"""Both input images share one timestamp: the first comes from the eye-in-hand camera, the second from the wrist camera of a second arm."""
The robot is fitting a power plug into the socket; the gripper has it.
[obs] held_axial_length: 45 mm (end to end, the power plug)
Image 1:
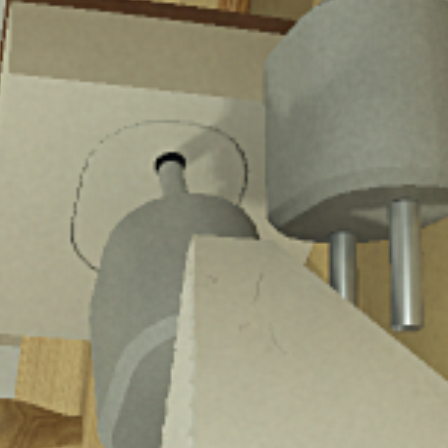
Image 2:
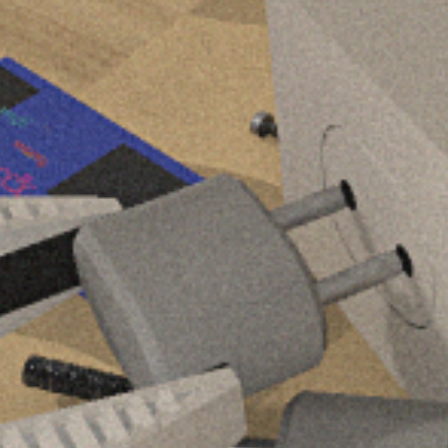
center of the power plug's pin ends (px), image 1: (158, 211)
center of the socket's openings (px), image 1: (158, 206)
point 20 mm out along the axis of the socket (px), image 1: (173, 282)
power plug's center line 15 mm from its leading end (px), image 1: (169, 266)
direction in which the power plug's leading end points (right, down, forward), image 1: [0.00, -0.54, 0.84]
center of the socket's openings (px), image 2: (375, 226)
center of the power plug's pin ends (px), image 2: (369, 227)
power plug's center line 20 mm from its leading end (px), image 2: (262, 271)
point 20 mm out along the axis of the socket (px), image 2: (268, 270)
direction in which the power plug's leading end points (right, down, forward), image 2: [0.86, -0.37, 0.34]
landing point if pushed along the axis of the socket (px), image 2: (375, 225)
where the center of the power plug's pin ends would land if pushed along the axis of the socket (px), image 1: (157, 207)
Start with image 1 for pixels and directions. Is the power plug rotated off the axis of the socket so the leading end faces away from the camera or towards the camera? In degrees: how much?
0 degrees
